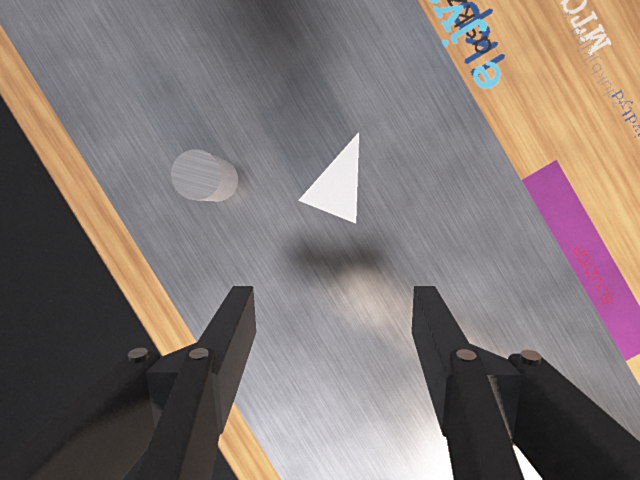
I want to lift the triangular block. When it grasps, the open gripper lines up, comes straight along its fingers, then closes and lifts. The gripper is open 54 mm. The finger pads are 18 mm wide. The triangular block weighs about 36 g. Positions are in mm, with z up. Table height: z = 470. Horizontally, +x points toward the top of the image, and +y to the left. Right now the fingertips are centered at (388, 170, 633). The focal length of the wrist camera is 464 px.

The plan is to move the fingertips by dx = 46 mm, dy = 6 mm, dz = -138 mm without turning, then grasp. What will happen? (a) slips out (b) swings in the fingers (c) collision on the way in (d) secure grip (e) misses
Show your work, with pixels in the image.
Open fingertips: (283, 190) and (369, 189)
Their height above the table: 25 mm
Way in: clear.
The fingers overlap it by 21 mm from their tips.
Width at the pads: 34 mm
Once gripped, the pads press on it head-on.
Weight: about 36 g
Center of mass: (337, 187)
The pads can hold that.
Answer: d

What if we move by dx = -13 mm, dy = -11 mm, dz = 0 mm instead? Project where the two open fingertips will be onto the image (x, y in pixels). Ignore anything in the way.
(286, 347) and (444, 347)

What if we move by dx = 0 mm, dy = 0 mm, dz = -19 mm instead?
(263, 299) and (404, 299)

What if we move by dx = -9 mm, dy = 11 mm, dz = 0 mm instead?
(222, 336) and (379, 336)

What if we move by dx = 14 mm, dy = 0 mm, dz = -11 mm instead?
(259, 266) and (408, 266)
